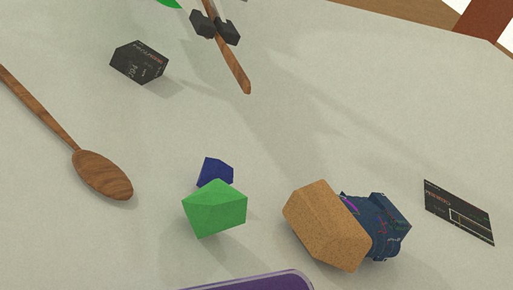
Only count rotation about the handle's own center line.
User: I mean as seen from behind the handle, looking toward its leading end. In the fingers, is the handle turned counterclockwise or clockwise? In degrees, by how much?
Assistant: Clockwise, 20 degrees
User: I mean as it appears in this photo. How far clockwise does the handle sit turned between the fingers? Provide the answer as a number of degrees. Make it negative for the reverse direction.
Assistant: -20
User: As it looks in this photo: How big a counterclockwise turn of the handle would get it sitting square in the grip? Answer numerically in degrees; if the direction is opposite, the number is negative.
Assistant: -20
